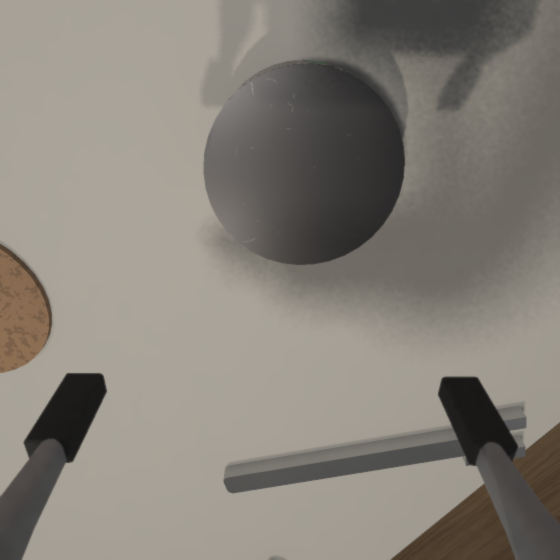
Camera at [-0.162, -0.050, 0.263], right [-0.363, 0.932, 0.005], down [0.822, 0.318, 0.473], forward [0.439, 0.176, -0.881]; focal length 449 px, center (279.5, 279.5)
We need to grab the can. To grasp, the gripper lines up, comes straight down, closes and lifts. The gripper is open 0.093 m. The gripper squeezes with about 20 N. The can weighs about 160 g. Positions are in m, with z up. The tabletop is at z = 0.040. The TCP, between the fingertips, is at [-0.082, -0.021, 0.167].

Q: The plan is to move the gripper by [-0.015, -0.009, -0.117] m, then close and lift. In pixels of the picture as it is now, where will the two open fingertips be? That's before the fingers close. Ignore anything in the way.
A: [174, 193] and [363, 195]

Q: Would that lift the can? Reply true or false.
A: false

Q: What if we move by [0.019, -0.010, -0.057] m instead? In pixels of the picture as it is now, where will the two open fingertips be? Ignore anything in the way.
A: [120, 315] and [349, 318]

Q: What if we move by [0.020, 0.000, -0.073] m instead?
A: [153, 302] and [363, 305]

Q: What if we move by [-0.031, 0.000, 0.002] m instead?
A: [128, 296] and [505, 300]

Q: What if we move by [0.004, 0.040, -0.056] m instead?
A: [248, 322] and [474, 325]
